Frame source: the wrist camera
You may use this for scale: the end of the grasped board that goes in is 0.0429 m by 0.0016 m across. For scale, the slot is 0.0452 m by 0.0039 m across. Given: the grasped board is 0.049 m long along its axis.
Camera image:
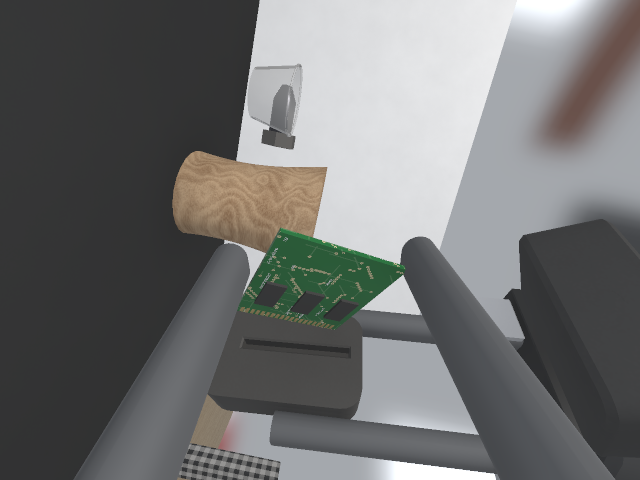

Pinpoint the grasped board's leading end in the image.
x=288, y=319
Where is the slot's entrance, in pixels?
x=295, y=347
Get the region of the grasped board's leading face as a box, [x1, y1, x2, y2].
[236, 306, 334, 330]
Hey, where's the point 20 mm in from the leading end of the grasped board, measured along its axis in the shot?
x=308, y=296
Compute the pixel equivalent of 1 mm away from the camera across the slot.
2.3
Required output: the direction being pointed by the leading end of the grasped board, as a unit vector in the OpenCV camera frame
[-0.44, 0.59, 0.68]
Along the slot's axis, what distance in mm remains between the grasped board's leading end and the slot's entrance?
11.0 mm
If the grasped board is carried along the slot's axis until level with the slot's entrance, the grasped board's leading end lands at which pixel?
x=290, y=331
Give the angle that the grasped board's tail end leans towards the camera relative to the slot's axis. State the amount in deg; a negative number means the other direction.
10
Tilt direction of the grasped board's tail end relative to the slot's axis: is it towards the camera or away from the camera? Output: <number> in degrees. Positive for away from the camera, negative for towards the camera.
-10
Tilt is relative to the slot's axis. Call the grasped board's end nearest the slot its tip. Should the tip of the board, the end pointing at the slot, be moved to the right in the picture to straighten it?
Yes
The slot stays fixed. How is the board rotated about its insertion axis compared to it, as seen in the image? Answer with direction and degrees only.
counterclockwise 7 degrees
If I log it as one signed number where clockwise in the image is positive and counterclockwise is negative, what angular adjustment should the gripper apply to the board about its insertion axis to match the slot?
7°
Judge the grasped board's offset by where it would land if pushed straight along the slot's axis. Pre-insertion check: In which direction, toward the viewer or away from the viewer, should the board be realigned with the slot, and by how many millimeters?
Toward the viewer, 7.2 mm
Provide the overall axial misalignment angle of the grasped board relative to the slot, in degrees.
27
